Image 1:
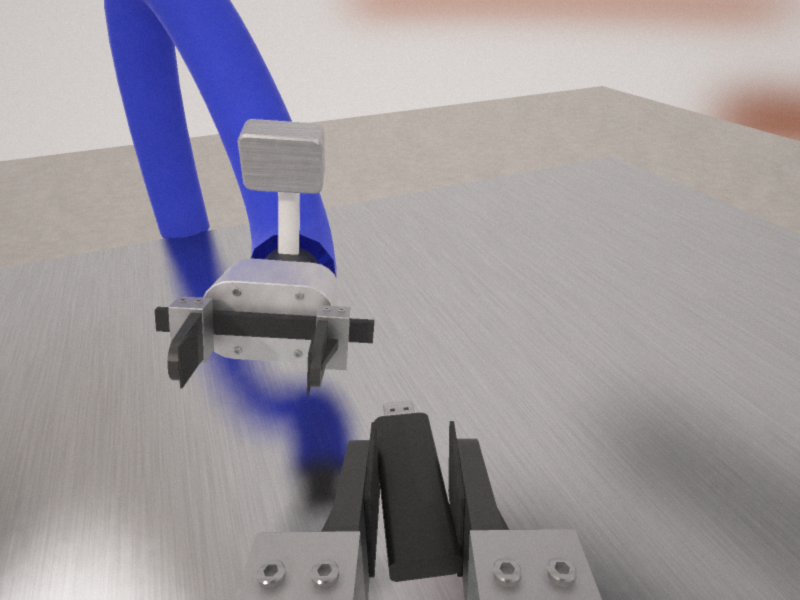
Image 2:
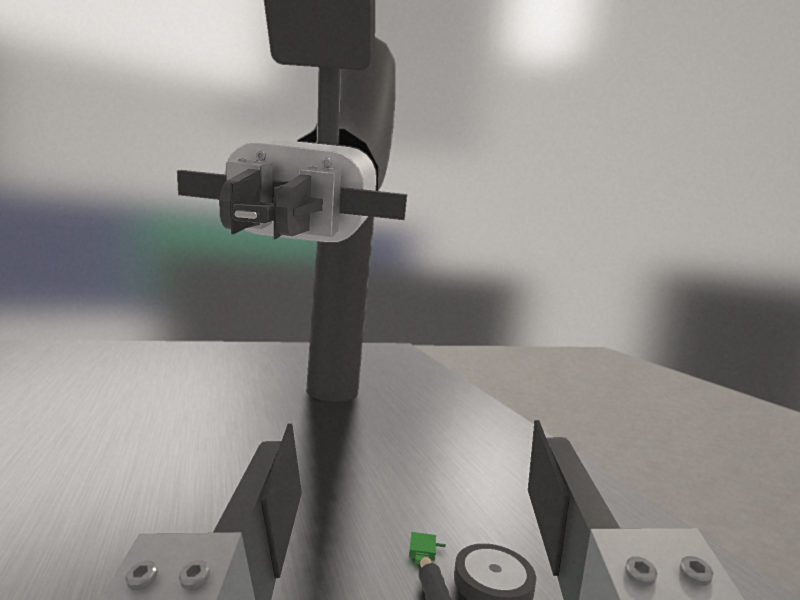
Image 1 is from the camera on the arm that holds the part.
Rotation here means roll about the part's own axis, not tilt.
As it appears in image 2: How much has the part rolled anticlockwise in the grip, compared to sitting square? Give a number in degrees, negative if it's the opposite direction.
0
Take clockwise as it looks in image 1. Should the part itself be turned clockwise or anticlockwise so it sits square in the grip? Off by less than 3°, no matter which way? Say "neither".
neither
